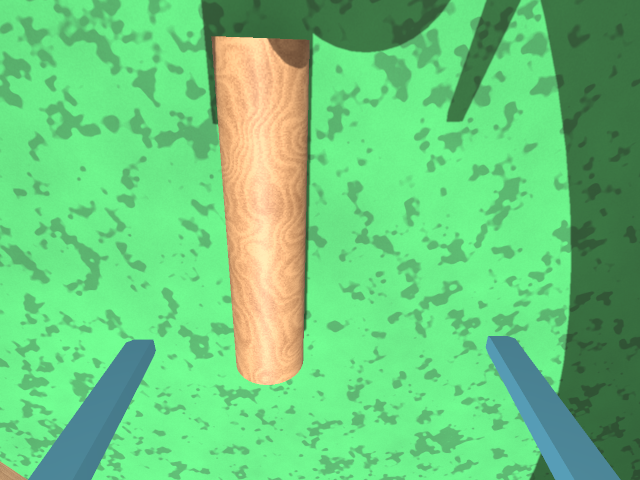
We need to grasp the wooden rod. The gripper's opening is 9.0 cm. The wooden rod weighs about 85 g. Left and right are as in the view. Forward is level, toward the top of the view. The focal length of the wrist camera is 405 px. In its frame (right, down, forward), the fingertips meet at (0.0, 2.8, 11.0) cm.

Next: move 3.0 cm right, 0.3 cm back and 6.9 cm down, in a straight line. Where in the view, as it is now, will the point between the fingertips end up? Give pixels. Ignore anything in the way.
(389, 240)

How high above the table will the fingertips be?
2.5 cm

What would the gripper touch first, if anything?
The wooden rod
